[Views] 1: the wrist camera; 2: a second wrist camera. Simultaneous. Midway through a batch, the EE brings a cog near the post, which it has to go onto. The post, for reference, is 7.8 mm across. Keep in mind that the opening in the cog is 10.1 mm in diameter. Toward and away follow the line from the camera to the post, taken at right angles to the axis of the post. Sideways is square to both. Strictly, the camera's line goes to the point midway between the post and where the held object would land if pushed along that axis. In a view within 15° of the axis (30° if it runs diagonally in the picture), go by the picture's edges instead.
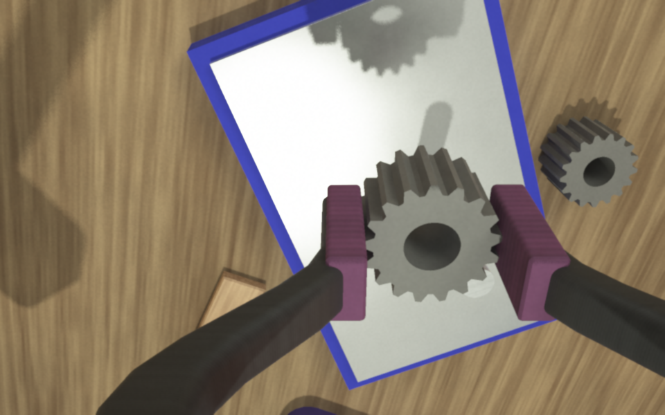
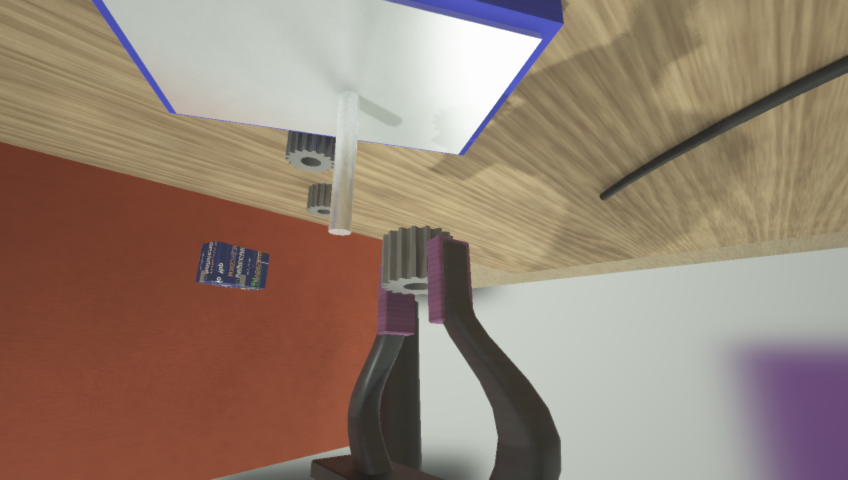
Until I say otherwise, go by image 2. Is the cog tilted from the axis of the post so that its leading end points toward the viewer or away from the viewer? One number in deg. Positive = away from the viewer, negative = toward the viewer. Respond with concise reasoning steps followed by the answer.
If it were straight, the cog would be seen about 74° from end-on
It's seen about 69° from end-on
Its back end leans 74 - 69 = 5° toward the viewer, so its leading end points away from the viewer
Answer: 5
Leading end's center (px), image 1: [419, 201]
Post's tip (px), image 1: [477, 283]
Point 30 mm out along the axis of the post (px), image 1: [529, 379]
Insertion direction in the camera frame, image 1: [-0.09, -0.46, 0.88]
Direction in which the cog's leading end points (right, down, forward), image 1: [0.00, -0.49, 0.87]
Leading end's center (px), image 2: [418, 239]
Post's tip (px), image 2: [339, 232]
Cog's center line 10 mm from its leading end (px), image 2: [418, 267]
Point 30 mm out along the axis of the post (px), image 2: [333, 320]
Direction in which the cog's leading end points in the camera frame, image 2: [-0.02, -0.93, 0.36]
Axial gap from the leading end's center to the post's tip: 2.3 mm
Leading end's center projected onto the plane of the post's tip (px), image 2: [418, 233]
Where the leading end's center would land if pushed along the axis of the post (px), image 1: [417, 196]
